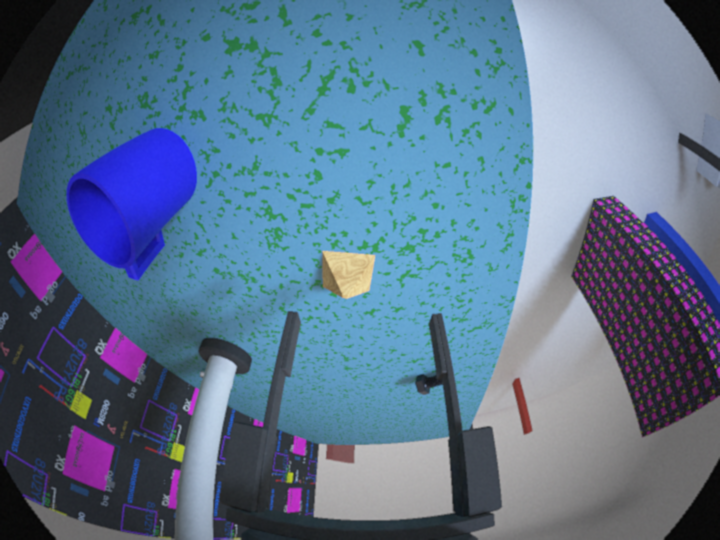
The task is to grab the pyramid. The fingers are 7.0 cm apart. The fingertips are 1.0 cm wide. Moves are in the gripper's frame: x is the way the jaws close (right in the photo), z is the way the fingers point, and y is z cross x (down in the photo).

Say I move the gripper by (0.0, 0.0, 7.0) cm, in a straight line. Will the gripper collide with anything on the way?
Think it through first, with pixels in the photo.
Path of the gripper's tip: (364, 318) to (365, 239)
Height above the table: 8.4 cm to 1.4 cm
Nothing is in the way.
Answer: No
